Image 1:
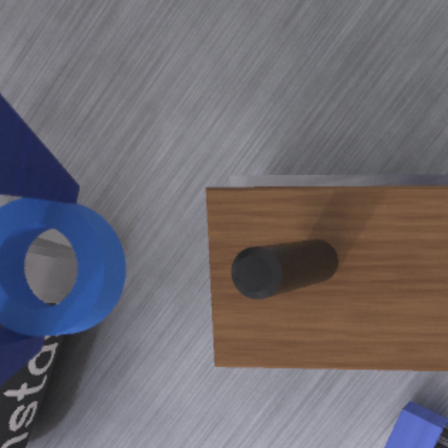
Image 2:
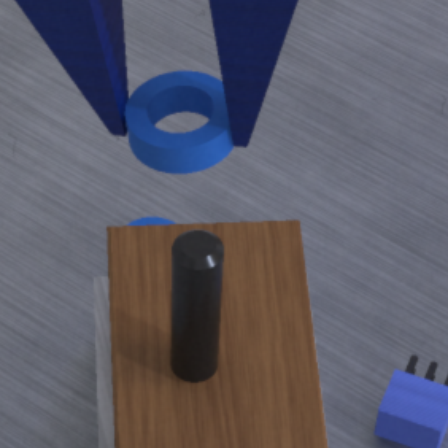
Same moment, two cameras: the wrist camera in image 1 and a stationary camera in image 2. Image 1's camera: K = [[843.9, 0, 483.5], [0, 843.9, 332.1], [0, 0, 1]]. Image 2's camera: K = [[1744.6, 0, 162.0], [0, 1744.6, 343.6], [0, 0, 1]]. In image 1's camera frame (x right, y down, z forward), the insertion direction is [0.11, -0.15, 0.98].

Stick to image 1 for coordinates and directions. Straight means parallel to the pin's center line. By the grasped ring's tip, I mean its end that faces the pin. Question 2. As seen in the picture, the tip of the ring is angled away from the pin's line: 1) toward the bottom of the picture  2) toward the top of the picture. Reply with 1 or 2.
1

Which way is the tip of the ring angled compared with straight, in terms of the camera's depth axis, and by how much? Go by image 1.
Away from the camera, 3°

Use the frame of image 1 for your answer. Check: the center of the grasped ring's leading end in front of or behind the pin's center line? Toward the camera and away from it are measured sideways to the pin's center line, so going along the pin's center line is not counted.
behind

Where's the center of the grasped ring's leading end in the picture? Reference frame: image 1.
(63, 267)

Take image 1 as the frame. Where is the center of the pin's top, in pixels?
(253, 273)

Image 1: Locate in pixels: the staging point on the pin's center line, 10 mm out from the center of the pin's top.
(232, 277)

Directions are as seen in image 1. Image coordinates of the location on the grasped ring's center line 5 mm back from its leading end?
(43, 267)

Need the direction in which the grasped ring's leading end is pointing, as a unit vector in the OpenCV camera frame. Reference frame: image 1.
[0.07, -0.06, 1.00]

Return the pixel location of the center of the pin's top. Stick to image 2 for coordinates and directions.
(198, 244)

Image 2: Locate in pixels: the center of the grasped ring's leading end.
(183, 135)

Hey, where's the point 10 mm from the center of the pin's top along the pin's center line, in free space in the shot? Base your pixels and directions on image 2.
(199, 211)

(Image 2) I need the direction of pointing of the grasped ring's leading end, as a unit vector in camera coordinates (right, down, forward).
[0.09, 0.62, 0.78]

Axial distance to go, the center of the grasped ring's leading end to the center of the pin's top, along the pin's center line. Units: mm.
44.0 mm

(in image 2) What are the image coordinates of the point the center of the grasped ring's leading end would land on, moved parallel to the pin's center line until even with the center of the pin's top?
(180, 289)

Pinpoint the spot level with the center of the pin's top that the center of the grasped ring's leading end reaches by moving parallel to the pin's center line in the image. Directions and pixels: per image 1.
(197, 252)

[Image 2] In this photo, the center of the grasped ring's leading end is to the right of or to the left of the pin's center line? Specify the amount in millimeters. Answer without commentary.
left, 3.3 mm

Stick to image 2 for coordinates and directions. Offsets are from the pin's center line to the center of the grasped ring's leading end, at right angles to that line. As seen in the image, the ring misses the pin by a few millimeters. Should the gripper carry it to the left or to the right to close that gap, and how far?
To the right, 3.3 mm
